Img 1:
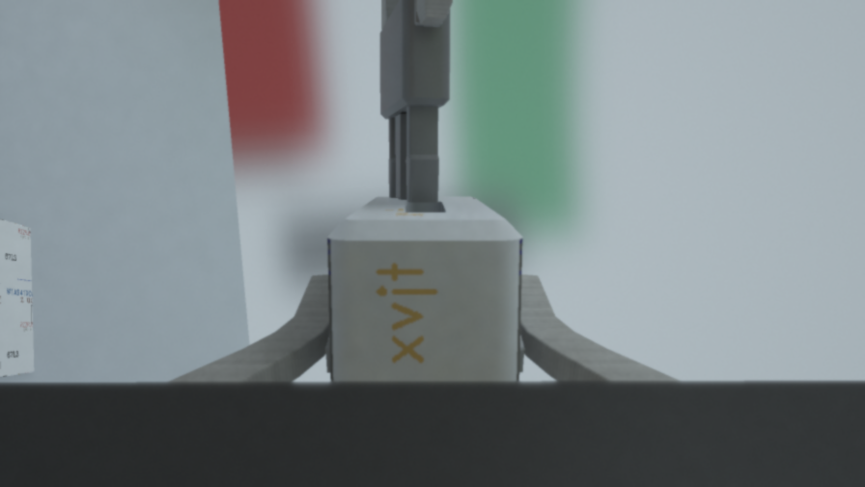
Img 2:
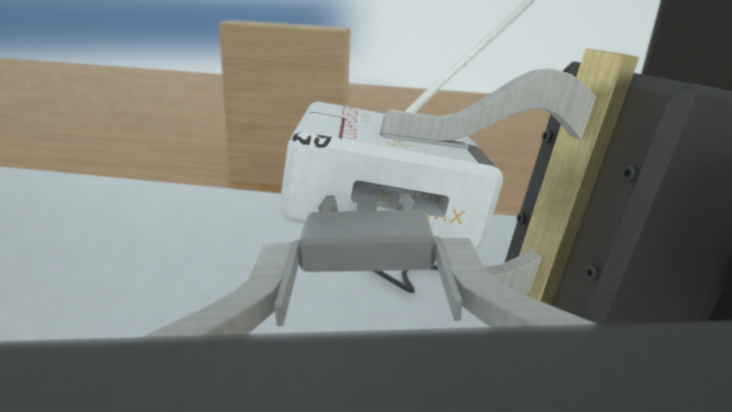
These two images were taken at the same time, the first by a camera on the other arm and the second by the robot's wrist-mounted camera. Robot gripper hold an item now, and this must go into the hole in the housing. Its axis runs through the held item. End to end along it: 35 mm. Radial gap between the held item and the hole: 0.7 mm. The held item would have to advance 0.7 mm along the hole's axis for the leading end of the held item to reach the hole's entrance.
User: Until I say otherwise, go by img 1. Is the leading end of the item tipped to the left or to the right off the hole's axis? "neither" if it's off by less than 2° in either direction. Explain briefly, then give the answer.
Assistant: Leading end at (411, 199)
30 mm back along its center line: (411, 38)
If it were straight, that would be at (410, 37)
The difference has a component of 0.2 px to the right
At about 5.38 px/mm, that's 0.2 / 5.38 = 0.0 mm
Its rear end leans asin(0.0 / 30) = 0° that way
=> neither
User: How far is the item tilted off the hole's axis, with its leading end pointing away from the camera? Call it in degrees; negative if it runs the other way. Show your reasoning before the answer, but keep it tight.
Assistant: Leading end at (411, 199)
30 mm back along its center line: (411, 38)
If it were straight, that would be at (410, 37)
The difference has a component of 0.7 px further from the camera
At about 1.12 px/mm, that's 0.7 / 1.12 = 0.6 mm
Its rear end leans asin(0.6 / 30) = 1° that way, so its leading end points nearer to the camera
=> -1
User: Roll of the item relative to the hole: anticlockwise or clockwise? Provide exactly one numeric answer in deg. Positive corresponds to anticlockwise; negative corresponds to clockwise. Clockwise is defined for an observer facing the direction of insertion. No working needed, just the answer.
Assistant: 12
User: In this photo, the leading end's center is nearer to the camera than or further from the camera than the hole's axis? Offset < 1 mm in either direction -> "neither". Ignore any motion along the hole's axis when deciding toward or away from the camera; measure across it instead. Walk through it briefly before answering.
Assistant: Img 1: leading end at (411, 199), hole at (425, 206)
Img 2: leading end at (367, 203), hole at (400, 199)
Let g be the gap along the axis, d the offset away from img 1's camera, and s the offset to the right in img 1
s ≈ -2.5 mm
In img 1 it looks 1.3 mm out along the axis: 1.0 g + 0.07 d = 1.3
In img 2 it looks -9.2 mm across the axis (right is positive): -0.92 d + 0.39 s = -9.2
Solving: g = 0.7 mm, d = 8.9 mm
=> further
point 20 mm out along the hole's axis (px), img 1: (425, 90)
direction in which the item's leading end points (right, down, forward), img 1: [0.00, 0.99, 0.11]
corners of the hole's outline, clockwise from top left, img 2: (354, 179), (450, 196), (444, 218), (349, 201)
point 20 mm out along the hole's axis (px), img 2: (406, 226)
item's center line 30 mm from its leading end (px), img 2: (366, 247)
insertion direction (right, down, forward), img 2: [-0.01, -0.34, 0.94]
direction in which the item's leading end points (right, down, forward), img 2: [0.01, -0.34, 0.94]
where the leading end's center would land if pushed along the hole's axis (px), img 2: (367, 202)
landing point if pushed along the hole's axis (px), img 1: (411, 203)
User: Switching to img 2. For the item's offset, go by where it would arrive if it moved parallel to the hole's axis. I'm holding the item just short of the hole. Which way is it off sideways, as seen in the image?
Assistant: Left.
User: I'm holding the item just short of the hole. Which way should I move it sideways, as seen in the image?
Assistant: Right.
